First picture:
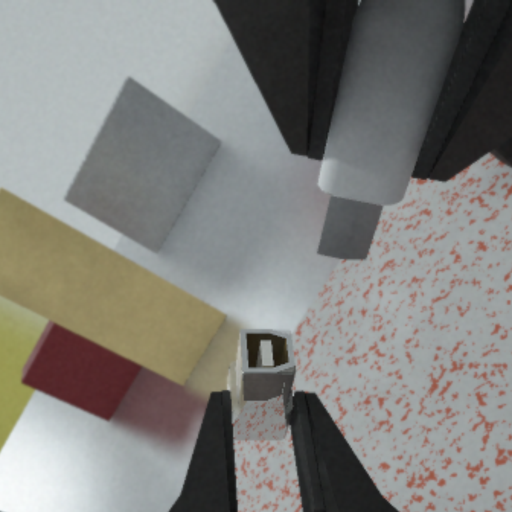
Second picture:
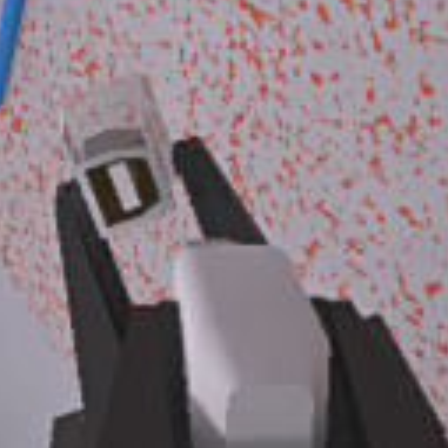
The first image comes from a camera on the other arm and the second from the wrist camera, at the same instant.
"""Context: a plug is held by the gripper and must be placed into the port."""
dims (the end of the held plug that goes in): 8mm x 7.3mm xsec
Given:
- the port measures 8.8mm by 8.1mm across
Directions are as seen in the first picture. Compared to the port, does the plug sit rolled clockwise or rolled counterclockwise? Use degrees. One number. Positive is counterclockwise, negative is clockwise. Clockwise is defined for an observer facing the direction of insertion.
-19

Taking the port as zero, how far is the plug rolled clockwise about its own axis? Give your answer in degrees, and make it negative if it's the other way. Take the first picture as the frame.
19

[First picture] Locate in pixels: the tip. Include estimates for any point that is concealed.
[344, 245]

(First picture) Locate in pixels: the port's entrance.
[267, 350]

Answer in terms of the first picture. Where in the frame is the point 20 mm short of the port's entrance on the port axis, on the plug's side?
[280, 279]

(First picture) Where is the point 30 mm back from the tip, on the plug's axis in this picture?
[403, 34]

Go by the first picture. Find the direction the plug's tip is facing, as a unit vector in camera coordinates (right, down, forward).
[0.01, 0.66, 0.75]

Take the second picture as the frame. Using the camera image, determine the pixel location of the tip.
[218, 273]

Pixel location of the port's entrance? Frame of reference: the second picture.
[124, 189]

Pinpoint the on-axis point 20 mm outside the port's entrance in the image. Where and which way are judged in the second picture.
[132, 252]

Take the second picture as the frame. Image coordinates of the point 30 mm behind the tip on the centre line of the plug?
[254, 389]

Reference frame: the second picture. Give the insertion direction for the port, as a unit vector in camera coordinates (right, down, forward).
[0.02, -0.41, 0.91]

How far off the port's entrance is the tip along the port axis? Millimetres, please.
29.3 mm

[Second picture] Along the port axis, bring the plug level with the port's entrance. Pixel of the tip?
[192, 177]

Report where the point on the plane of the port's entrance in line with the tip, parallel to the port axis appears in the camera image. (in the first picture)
[312, 356]

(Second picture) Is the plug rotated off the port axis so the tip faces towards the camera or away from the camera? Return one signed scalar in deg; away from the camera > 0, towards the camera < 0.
6

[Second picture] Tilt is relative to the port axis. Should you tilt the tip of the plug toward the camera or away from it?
toward
